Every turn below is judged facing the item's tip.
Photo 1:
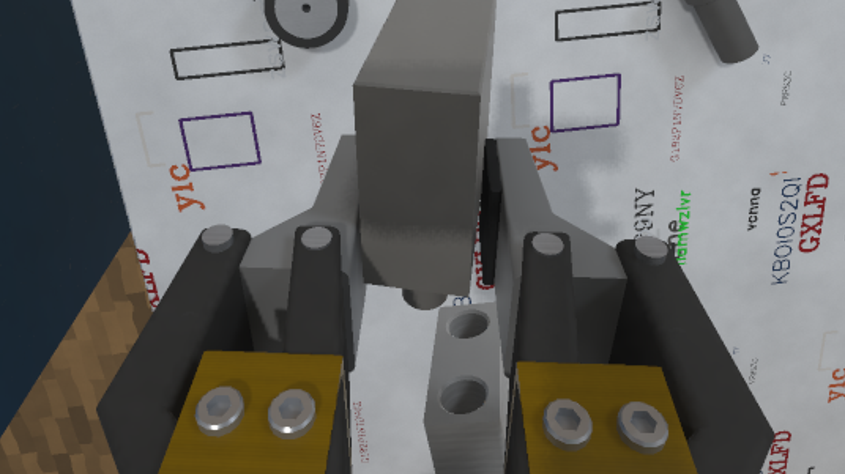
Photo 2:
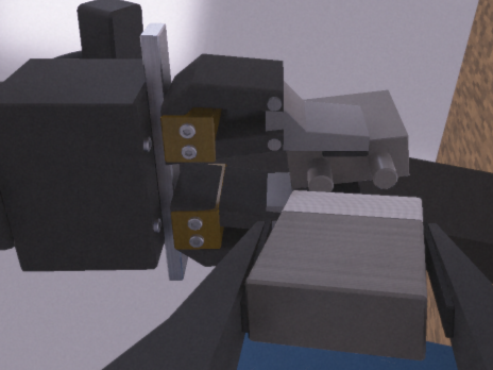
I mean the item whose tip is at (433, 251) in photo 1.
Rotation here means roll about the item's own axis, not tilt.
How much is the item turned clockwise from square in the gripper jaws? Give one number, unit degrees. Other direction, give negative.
-7
